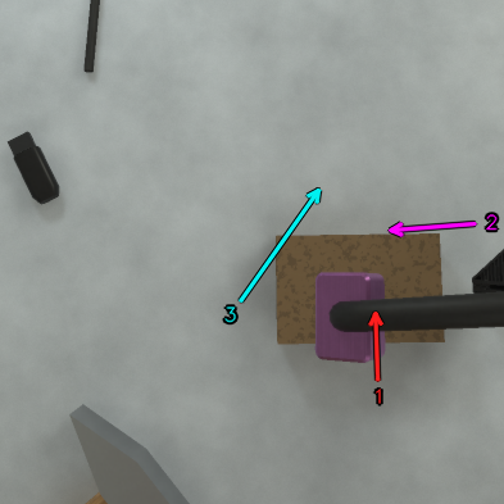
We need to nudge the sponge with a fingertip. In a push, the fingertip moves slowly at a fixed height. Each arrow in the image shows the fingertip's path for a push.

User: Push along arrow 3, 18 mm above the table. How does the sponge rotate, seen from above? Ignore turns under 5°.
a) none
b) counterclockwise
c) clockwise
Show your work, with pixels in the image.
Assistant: The push goes from (241, 300) to (318, 190).
In the image, it goes mostly up.
The center of mass is at (356, 287).
The push's line passes left of the center of mass.
Pushing up, left of the center of mass, turns it clockwise.
Answer: c
